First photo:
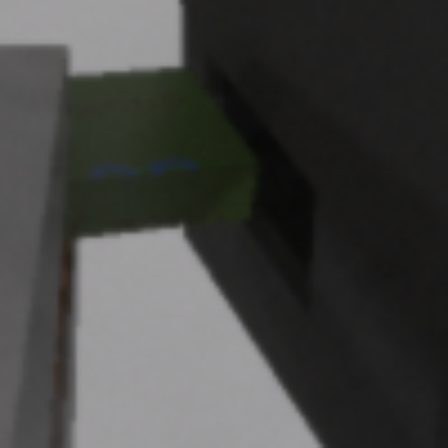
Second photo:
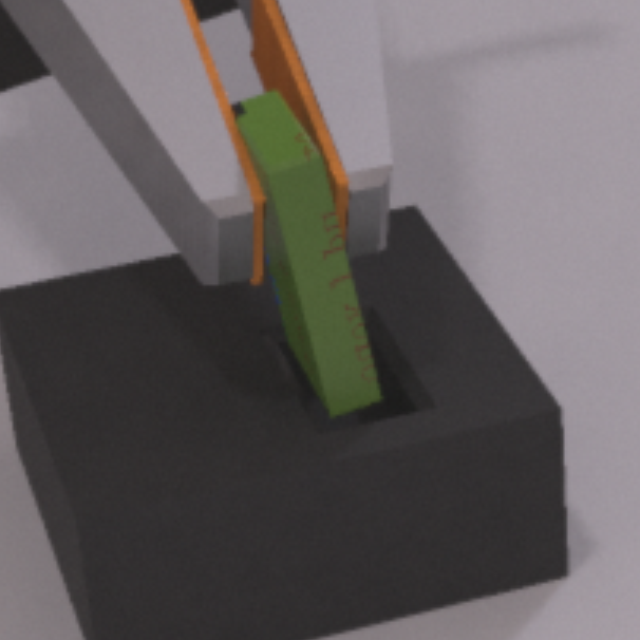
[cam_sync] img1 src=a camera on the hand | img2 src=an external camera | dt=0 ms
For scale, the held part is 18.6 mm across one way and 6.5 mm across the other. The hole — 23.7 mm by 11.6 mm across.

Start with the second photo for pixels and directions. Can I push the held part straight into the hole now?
No. Swing the held part's tail end 8° right and 2° away from the camera, pivoting on its tip. Move the held part 4 mm away from the camera. Then guide it straight in.

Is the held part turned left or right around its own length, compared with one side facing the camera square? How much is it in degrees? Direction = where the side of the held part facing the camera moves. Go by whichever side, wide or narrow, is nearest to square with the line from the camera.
right, 9°
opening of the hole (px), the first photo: [254, 176]
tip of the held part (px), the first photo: [222, 139]
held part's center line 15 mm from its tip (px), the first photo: [79, 153]
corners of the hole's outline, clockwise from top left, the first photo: [209, 67], [307, 194], [303, 293], [209, 161]
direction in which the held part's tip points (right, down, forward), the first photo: [0.92, -0.10, 0.38]
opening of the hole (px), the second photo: [345, 366]
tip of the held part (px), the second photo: [335, 374]
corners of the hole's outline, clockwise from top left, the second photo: [275, 331], [363, 313], [420, 403], [327, 424]
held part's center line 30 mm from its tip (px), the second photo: [281, 163]
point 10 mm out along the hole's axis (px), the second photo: [339, 296]
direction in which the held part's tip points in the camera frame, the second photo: [0.17, 0.82, 0.55]
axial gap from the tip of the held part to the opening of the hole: 2 mm
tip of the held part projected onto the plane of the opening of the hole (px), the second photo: [336, 386]
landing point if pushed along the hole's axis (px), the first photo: [239, 135]

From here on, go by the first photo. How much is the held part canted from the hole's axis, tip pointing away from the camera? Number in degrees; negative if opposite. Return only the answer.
4

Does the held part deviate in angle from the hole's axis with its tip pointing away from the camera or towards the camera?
away
